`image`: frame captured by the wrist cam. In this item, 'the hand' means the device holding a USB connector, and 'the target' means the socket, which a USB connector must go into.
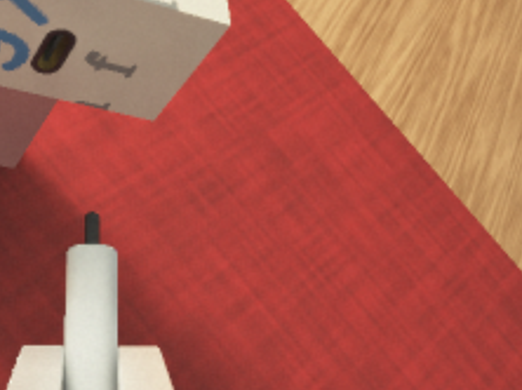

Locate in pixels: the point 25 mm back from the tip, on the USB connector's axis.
[90, 365]
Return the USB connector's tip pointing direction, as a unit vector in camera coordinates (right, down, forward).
[0.02, -0.93, 0.37]
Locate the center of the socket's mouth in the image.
[53, 52]
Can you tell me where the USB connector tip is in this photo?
[92, 222]
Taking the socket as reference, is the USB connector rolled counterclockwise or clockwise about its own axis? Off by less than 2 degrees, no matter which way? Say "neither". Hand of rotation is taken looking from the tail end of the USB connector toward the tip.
counterclockwise
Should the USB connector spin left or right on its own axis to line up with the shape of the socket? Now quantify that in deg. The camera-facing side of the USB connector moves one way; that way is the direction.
right, 24 degrees
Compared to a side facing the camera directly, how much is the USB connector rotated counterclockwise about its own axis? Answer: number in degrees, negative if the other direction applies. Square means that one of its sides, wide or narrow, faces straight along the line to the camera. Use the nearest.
0
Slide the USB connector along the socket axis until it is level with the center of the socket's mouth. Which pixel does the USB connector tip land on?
[86, 119]
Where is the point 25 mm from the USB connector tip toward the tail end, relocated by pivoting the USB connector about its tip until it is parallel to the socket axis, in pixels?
[100, 360]
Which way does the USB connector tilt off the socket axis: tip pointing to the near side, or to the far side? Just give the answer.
near side
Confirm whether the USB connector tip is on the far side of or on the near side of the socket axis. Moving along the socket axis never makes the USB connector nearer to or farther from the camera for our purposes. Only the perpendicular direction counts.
far side
